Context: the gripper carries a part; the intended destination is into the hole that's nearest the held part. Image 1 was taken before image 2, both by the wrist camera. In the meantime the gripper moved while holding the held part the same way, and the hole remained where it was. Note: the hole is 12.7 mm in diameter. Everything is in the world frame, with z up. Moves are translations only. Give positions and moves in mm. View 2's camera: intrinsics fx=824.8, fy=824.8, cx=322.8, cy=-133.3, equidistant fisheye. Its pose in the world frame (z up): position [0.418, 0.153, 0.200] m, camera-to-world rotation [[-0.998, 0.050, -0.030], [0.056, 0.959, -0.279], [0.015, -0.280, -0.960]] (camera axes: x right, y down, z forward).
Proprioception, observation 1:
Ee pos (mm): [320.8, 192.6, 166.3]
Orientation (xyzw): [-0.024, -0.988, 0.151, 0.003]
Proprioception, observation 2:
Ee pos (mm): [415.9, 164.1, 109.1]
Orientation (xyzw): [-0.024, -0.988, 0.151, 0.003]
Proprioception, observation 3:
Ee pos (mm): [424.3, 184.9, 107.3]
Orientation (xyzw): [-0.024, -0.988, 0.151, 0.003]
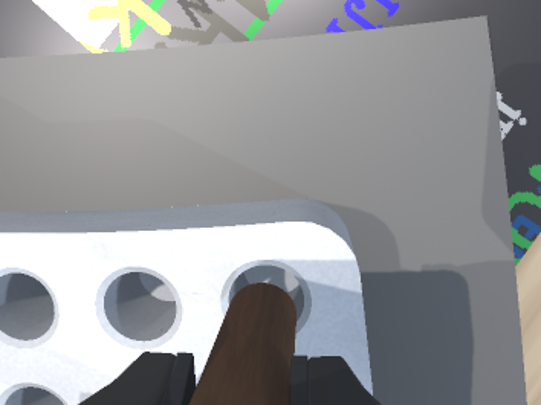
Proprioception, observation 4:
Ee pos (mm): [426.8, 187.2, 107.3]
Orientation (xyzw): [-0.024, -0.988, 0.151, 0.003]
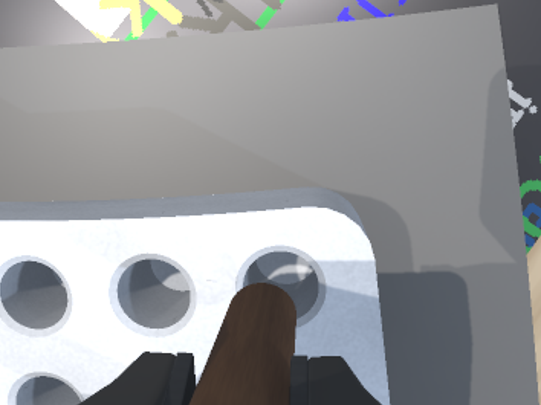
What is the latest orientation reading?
[-0.024, -0.988, 0.151, 0.003]
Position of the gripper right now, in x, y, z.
[426.8, 187.2, 107.3]
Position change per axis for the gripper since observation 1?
[106.0, -5.4, -59.0]
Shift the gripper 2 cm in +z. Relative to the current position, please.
[0.0, 0.0, 20.0]
